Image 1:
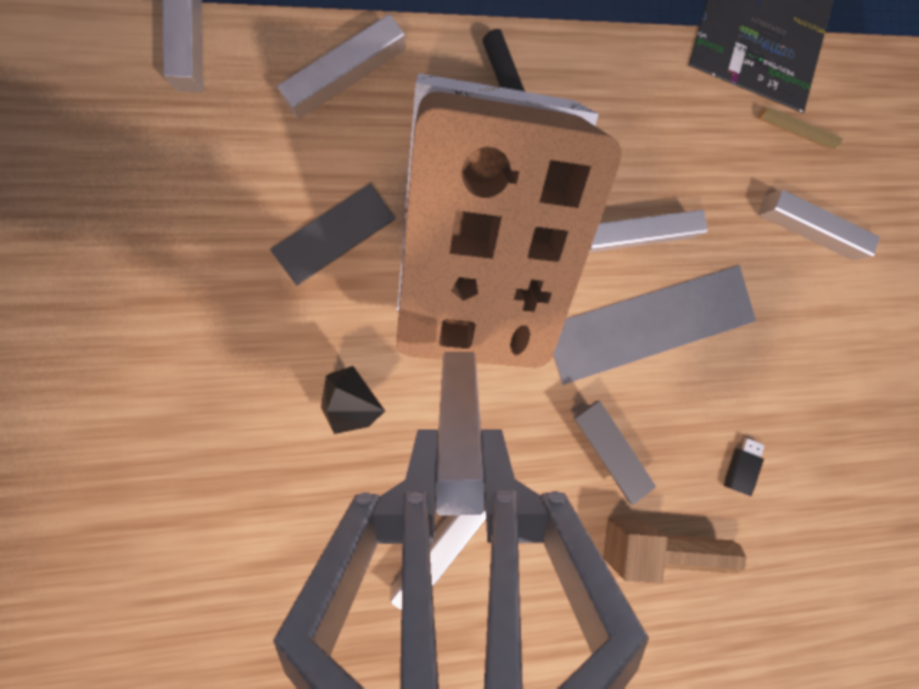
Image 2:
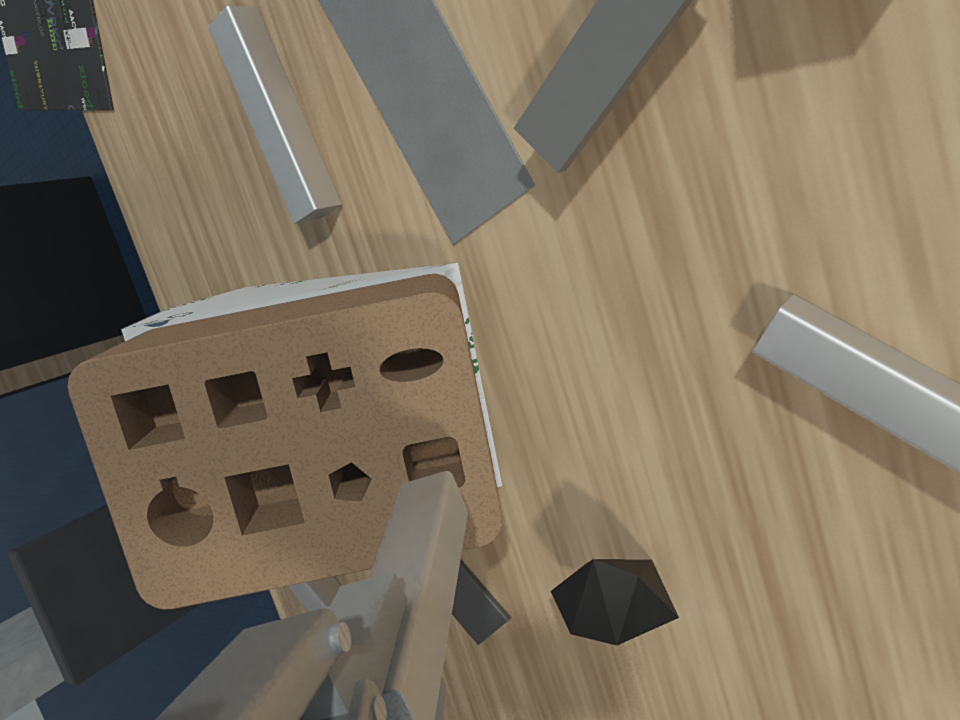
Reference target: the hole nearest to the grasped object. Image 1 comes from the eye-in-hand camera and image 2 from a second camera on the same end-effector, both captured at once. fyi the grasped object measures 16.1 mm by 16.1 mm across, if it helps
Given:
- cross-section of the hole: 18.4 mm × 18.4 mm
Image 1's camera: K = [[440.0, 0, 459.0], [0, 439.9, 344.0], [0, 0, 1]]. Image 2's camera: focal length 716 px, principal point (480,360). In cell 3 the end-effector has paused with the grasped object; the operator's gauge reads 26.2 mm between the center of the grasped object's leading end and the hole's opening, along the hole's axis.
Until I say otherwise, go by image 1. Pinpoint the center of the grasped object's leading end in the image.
(459,365)

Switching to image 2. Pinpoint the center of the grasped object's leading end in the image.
(434,500)

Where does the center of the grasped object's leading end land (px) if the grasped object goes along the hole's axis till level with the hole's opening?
(435,466)

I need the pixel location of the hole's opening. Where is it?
(434,466)

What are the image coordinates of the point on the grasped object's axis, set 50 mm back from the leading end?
(406,611)

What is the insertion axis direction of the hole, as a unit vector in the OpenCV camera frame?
[-0.05, -0.23, 0.97]

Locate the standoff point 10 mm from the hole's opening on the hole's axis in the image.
(433,478)

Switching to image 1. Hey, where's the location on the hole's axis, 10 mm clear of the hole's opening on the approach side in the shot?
(457,345)

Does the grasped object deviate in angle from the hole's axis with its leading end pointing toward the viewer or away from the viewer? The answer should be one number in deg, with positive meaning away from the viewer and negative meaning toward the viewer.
+8

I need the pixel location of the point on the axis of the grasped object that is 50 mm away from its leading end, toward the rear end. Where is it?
(459,431)

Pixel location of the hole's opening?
(457,334)

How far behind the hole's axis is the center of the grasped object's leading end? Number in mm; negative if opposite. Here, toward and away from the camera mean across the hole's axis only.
0

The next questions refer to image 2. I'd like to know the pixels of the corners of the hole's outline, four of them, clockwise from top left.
(400,446), (456,435), (466,486), (412,497)

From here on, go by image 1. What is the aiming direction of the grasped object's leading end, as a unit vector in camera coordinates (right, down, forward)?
[0.00, -0.47, 0.88]

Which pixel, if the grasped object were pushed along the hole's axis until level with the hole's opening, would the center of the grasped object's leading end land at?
(457,335)

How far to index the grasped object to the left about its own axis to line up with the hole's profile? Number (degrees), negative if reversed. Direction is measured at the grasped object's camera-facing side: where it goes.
-9

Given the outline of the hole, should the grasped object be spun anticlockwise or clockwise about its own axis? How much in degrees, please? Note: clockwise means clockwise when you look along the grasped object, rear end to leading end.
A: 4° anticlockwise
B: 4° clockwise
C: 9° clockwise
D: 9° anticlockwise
C

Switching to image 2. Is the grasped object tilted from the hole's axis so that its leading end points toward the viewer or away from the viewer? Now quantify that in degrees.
Toward, 5°
